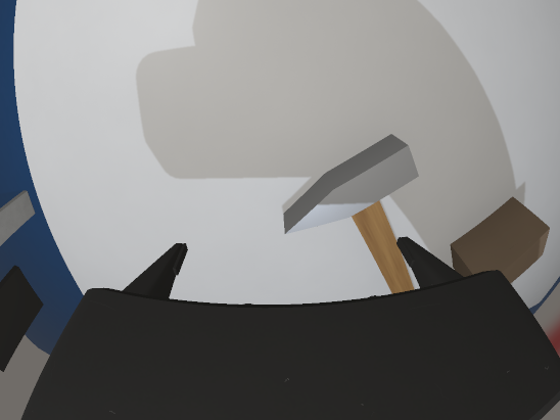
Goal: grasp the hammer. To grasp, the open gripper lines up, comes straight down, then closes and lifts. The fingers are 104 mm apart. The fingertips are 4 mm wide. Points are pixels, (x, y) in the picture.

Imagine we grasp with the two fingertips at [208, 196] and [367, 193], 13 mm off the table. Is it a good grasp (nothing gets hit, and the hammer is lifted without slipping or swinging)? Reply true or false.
false
